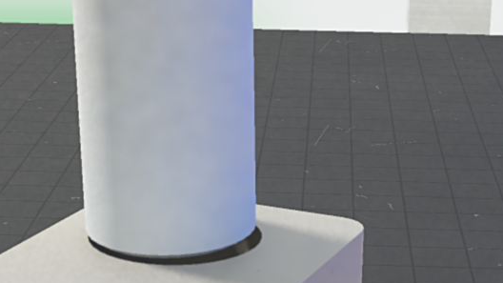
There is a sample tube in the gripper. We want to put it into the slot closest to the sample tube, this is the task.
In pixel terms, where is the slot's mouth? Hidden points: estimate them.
[175, 234]
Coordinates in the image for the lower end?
[171, 230]
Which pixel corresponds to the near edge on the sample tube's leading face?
[171, 257]
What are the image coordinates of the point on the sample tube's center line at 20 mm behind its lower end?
[167, 110]
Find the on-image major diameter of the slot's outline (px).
173
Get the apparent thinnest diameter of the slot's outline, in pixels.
57
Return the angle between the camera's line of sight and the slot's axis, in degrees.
70.7
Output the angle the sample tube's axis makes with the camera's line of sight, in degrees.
69.7
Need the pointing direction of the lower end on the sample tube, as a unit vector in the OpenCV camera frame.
[0.00, 0.93, 0.36]
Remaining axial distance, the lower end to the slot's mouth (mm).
0.6 mm
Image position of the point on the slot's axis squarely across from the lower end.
[175, 231]
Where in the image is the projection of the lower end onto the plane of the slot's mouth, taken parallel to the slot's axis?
[171, 233]
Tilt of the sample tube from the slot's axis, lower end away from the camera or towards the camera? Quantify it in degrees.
1.2 deg away
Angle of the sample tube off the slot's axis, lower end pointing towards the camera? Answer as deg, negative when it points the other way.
-1.2
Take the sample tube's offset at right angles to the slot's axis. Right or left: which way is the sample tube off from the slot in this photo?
It's off to the left.
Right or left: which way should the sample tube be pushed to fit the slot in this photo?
It should be pushed to the right.
